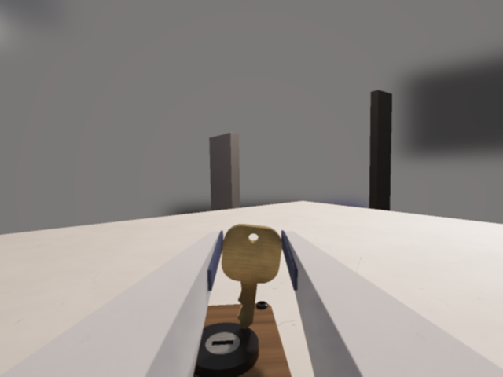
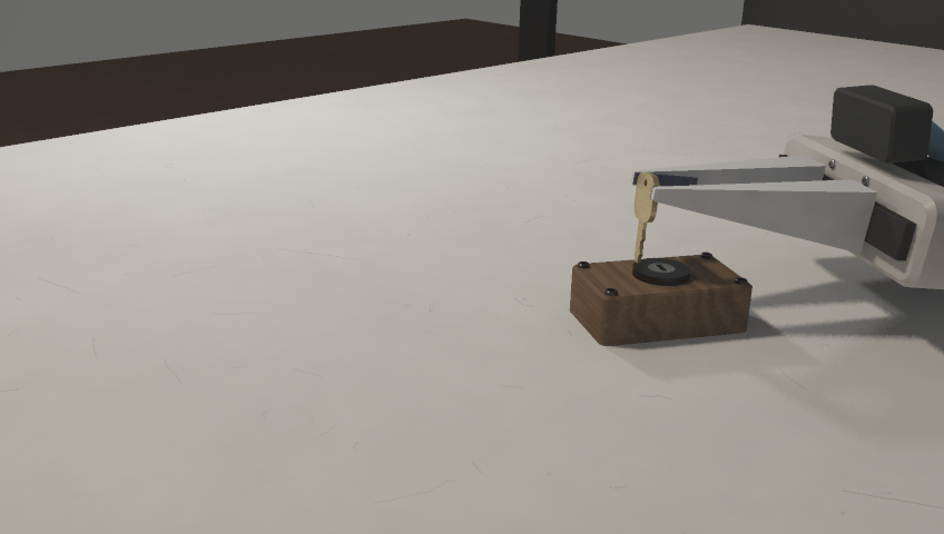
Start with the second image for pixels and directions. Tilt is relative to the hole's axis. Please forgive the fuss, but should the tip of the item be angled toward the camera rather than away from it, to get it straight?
No
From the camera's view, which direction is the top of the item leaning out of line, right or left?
Right
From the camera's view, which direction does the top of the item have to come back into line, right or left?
Left
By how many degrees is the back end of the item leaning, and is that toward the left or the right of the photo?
2°, toward the right.
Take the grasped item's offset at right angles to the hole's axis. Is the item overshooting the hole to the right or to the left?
left
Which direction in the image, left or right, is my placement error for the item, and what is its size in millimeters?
Left, 12.3 mm
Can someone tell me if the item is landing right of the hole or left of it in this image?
It's landing left of it.
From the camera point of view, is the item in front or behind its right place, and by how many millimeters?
Behind, 3.7 mm
